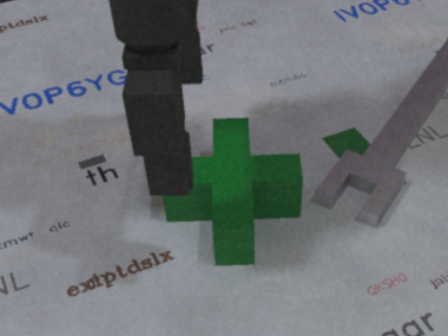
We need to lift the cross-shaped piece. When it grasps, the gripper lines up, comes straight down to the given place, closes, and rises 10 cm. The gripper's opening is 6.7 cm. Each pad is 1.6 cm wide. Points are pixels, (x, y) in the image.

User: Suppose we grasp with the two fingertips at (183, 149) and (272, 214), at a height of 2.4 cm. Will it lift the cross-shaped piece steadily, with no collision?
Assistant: Yes
